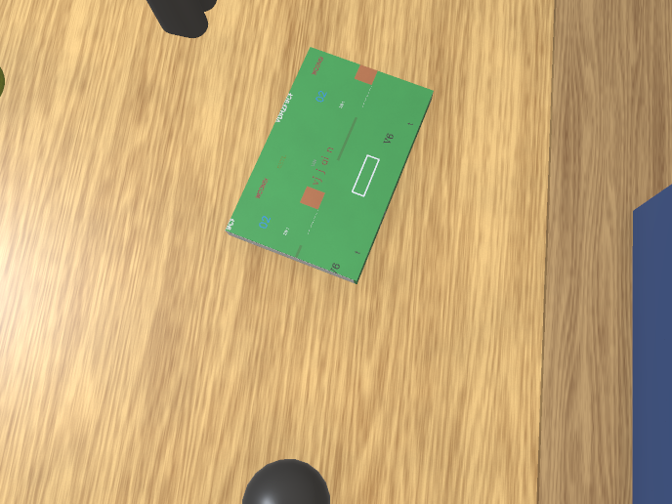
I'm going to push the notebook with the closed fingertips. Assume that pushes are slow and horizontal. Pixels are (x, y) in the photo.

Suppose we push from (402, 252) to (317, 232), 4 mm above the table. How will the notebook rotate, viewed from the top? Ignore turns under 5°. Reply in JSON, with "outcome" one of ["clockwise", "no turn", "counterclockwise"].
{"outcome": "clockwise"}
